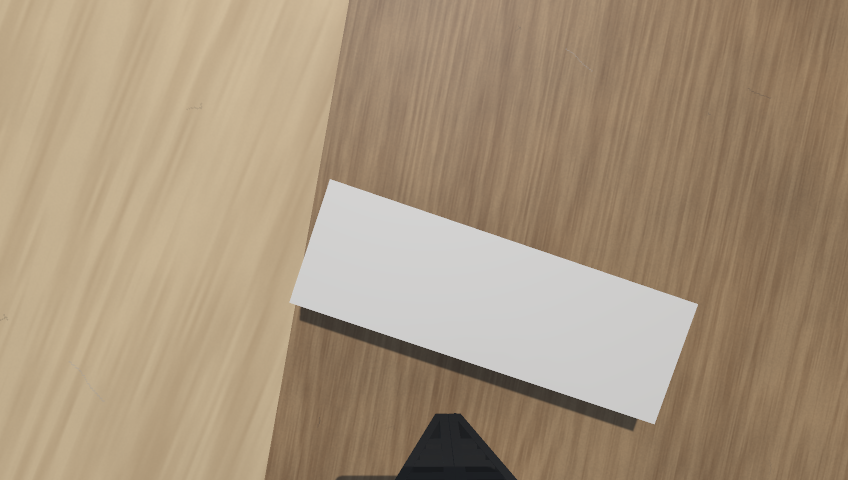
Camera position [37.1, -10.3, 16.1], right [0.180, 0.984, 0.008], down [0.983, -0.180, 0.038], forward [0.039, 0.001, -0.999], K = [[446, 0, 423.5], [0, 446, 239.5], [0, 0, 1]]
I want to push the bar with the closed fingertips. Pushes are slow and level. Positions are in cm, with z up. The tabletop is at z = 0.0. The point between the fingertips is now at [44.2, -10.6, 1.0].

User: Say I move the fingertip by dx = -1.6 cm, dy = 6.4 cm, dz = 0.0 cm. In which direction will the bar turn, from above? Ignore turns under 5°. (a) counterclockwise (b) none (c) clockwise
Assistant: a

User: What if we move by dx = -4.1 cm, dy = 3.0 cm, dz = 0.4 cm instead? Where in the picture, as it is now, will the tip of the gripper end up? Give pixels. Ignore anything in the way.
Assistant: [515, 296]
